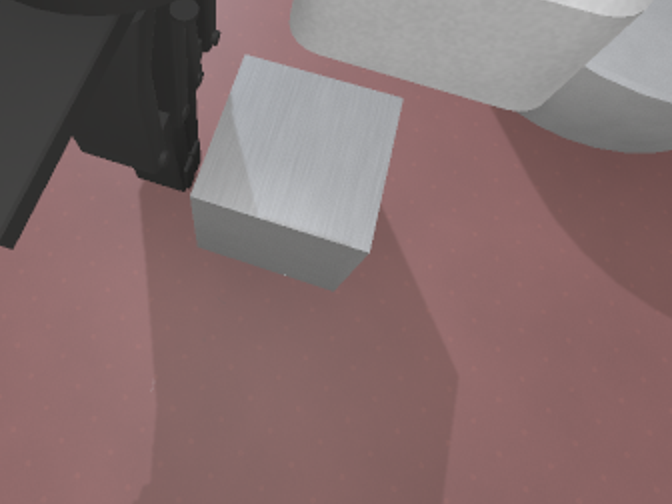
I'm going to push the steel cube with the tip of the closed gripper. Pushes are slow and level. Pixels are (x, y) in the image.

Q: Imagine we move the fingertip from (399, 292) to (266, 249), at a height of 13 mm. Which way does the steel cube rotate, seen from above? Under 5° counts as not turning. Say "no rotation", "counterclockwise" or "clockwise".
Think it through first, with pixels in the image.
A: In the image, it goes mostly left.
The center of mass is at (291, 178). Projected to the push's height, it's at (287, 192).
The push's line passes below the center of mass.
Pushing left, below the center of mass, turns it clockwise.
Answer: clockwise
